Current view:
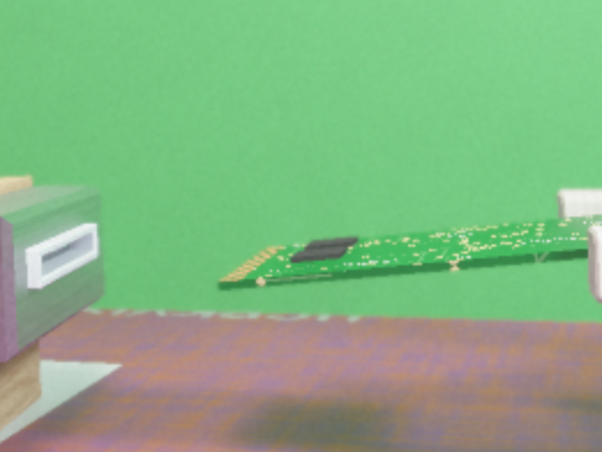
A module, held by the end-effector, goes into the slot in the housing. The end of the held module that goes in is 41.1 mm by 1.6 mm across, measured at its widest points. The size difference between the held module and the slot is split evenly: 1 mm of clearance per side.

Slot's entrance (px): (71, 253)
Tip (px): (244, 267)
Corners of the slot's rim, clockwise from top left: (41, 258), (95, 232), (96, 250), (42, 278)
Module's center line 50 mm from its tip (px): (529, 240)
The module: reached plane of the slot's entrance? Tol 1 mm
No
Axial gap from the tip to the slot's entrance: 34 mm
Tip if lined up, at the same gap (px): (244, 253)
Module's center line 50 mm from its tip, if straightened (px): (532, 267)
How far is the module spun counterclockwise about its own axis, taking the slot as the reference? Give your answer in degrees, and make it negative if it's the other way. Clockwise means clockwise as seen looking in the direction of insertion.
1
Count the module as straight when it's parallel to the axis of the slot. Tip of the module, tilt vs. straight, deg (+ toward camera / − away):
-6°
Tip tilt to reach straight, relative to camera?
6° toward the camera.
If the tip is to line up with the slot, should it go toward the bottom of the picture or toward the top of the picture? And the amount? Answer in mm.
Up, 3 mm
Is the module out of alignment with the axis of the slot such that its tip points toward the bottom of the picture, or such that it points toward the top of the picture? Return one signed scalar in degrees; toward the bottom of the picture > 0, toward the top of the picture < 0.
5
